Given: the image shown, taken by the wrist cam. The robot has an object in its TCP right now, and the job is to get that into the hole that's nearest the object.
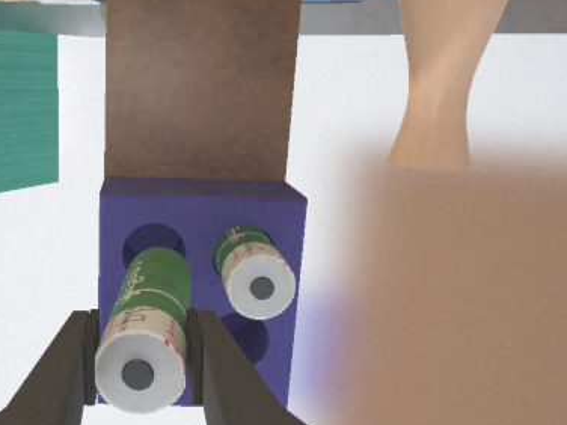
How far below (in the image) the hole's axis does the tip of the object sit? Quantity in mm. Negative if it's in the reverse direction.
1.7

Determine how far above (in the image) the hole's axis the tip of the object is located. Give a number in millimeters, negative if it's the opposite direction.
-1.7

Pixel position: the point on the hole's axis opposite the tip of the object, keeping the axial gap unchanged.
(155,272)

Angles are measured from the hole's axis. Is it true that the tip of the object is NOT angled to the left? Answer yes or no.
yes

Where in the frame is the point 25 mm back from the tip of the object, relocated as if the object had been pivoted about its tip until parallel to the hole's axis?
(162,306)

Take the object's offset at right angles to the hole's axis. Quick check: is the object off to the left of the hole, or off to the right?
It's off to the right.

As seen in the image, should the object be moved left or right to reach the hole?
Left

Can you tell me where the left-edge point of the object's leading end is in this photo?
(127,276)

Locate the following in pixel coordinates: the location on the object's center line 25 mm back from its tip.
(153,306)

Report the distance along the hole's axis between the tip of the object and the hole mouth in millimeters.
Can't tell exactly when looking along the axis: roughly 1 to 24 mm. A side view would help.

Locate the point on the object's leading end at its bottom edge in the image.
(159,308)

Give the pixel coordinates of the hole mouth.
(154,254)

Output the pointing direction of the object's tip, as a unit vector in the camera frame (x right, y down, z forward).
[0.11, -0.30, 0.95]

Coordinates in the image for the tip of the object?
(159,277)

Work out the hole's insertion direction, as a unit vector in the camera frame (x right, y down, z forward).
[0.02, -0.29, 0.96]
